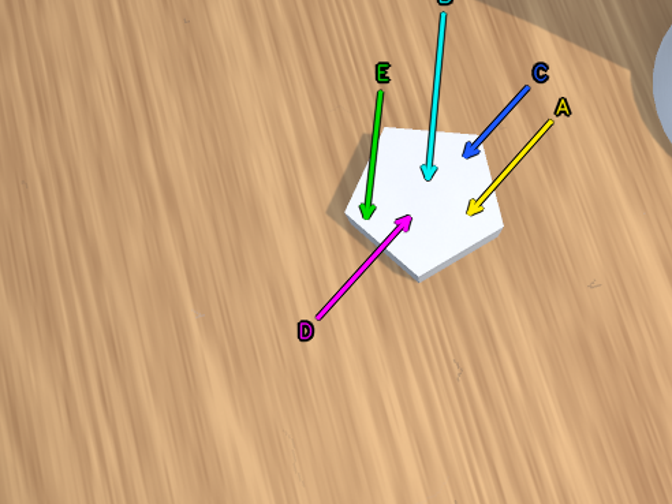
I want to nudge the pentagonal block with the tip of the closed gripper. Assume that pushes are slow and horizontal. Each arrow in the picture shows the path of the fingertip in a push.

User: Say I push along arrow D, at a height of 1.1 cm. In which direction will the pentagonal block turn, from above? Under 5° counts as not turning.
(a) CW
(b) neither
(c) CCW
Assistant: b
